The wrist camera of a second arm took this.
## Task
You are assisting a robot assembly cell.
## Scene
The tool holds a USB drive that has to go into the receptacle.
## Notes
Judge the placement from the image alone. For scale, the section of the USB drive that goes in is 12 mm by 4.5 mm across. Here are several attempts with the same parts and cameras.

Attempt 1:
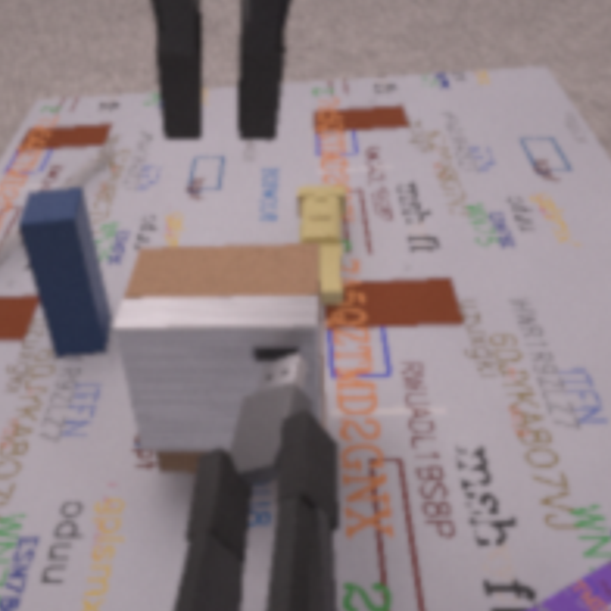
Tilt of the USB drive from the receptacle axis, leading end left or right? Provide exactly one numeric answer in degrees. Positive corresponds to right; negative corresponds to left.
+7
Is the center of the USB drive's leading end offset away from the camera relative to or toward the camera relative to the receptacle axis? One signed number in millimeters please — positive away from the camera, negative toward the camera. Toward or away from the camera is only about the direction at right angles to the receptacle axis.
-0.8
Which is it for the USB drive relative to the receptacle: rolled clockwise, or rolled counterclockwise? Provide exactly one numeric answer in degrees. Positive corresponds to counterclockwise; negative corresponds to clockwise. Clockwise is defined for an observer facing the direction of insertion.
+31
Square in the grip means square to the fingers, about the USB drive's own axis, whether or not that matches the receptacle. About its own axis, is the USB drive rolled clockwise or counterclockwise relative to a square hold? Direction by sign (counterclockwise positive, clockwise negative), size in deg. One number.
0
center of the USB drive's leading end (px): (285, 364)
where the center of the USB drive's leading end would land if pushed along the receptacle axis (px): (286, 352)

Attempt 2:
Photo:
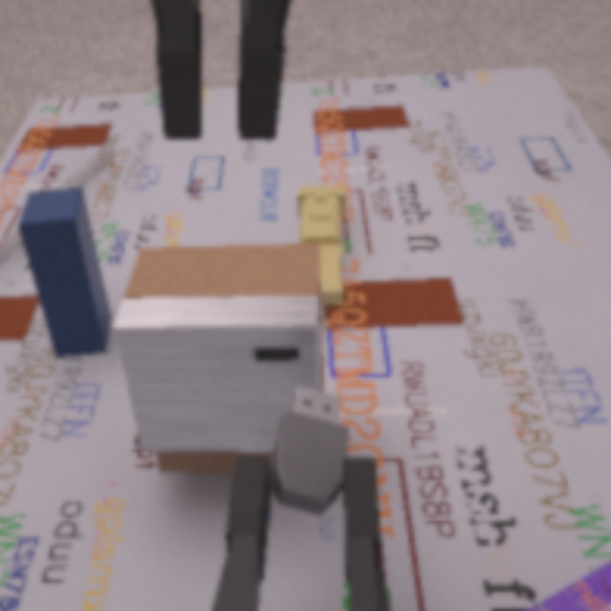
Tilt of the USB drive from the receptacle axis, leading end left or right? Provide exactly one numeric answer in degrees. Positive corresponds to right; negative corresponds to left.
+5
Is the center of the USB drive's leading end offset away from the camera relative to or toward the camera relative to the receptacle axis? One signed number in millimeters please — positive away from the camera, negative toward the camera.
+3.8
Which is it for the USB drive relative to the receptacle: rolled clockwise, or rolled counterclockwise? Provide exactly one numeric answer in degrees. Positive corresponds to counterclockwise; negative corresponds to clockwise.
-16
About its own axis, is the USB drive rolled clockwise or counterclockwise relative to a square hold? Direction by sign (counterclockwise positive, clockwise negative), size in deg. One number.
-16
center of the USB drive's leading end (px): (317, 396)
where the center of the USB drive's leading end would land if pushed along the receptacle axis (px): (317, 366)

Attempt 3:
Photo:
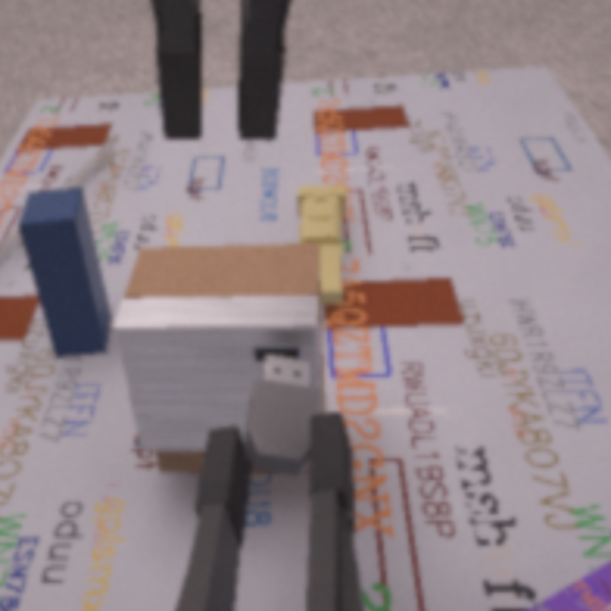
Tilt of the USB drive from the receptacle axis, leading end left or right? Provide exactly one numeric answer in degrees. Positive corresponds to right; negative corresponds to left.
+1
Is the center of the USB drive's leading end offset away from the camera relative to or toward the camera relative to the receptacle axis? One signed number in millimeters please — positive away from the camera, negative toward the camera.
-1.9
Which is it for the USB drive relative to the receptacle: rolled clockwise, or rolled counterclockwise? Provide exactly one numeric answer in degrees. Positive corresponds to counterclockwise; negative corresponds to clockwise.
-12
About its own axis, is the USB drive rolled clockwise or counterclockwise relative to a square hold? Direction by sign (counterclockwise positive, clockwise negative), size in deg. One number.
-22
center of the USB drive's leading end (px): (287, 364)
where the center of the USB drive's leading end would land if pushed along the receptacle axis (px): (288, 349)

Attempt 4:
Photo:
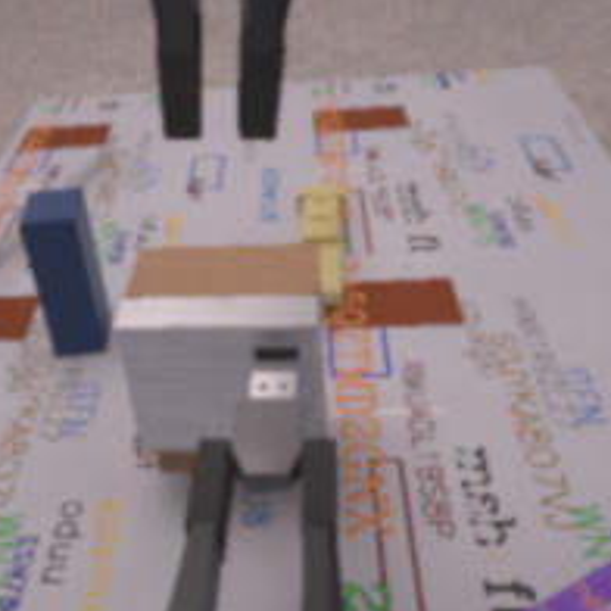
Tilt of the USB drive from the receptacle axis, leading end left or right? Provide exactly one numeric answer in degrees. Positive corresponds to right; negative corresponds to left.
0
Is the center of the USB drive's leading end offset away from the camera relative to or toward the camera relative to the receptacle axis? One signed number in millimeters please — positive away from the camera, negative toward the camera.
0.0
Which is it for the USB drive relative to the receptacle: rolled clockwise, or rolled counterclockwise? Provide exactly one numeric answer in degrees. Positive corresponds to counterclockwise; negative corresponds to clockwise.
0
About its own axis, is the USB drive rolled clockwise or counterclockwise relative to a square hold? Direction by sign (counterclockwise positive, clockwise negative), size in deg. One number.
0
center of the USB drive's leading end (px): (275, 377)
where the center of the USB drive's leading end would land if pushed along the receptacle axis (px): (276, 353)

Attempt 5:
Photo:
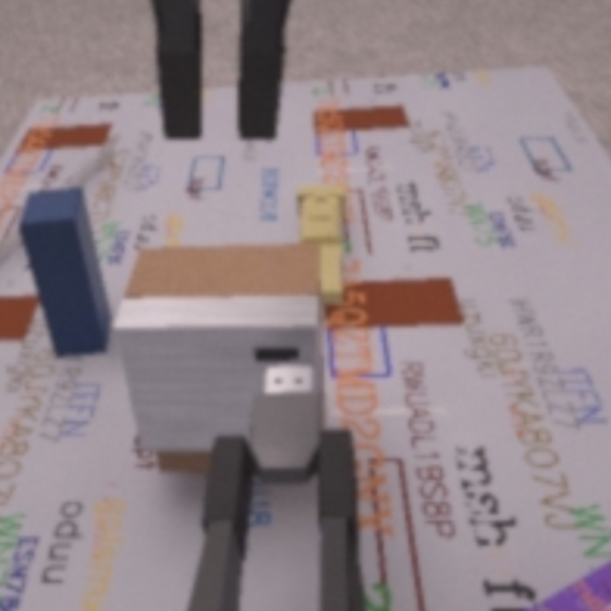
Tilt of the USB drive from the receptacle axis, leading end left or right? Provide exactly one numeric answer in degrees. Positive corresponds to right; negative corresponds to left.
0
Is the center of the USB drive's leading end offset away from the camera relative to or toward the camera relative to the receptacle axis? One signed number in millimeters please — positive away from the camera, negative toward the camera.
-2.0
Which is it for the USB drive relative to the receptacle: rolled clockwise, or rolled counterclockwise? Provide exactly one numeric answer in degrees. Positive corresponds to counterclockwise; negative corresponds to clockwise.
+2
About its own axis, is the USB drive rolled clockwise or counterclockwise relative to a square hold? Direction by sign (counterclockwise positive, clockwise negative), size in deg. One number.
-3
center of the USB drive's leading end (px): (290, 372)
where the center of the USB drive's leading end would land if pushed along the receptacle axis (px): (291, 349)

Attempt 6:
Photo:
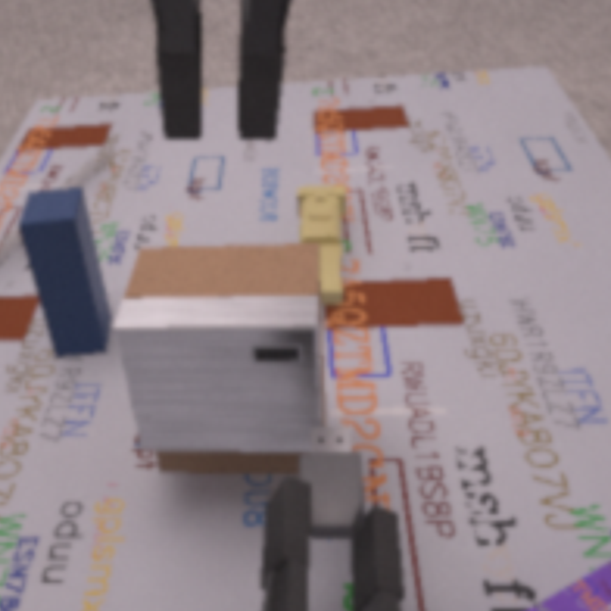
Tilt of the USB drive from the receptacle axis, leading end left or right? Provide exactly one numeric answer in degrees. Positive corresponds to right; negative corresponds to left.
0
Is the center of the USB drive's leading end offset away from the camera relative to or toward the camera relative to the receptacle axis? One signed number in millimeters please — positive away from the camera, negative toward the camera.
+28.1
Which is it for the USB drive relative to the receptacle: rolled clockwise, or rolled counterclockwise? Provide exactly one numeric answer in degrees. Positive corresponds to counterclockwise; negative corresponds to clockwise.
+4
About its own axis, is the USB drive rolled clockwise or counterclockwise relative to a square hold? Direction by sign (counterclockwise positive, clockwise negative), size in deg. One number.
+30
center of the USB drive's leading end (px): (331, 431)
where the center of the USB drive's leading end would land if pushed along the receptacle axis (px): (331, 428)
